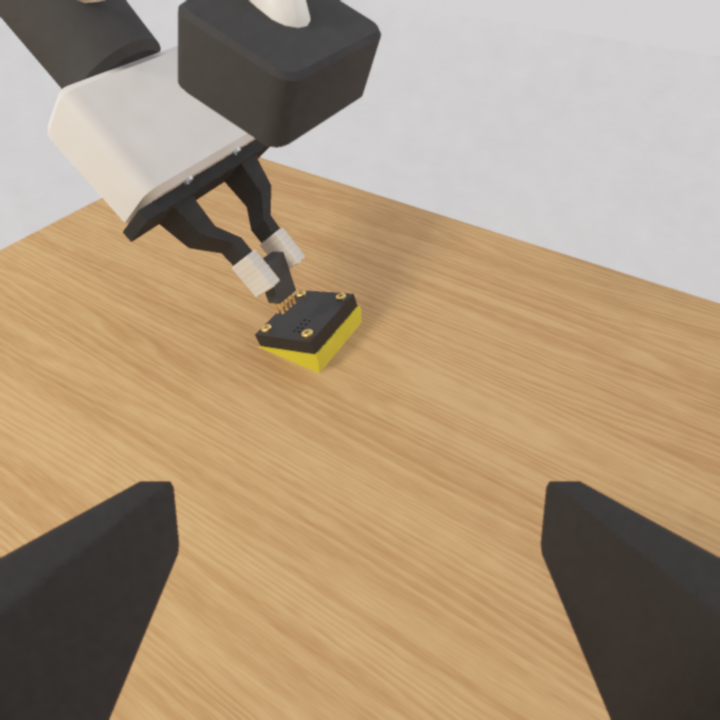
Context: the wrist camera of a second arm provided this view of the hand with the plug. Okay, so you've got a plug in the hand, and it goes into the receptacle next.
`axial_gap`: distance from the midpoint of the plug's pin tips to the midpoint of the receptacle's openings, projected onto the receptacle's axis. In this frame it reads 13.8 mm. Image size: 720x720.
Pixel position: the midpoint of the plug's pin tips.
(286, 308)
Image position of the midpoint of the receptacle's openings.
(301, 325)
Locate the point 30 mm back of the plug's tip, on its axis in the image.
(269, 258)
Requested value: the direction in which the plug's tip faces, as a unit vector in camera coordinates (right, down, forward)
[0.22, 0.81, 0.54]
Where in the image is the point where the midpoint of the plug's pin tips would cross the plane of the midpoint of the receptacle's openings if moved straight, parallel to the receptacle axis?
(295, 328)
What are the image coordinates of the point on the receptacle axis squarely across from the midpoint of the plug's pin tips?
(293, 305)
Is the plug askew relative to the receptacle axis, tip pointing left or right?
left
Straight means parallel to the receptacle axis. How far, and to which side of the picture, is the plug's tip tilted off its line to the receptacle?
3.4° to the left
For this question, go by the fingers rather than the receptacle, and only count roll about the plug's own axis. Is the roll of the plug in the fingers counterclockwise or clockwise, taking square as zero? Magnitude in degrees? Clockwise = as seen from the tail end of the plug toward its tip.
0.0°
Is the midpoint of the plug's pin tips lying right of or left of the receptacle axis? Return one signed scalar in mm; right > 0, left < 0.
-4.1
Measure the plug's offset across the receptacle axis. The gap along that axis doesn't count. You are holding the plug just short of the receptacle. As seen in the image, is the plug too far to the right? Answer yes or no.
No
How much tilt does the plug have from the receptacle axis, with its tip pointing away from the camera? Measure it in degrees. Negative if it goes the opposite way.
-2.8
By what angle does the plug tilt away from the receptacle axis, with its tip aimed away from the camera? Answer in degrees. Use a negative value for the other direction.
-2.8
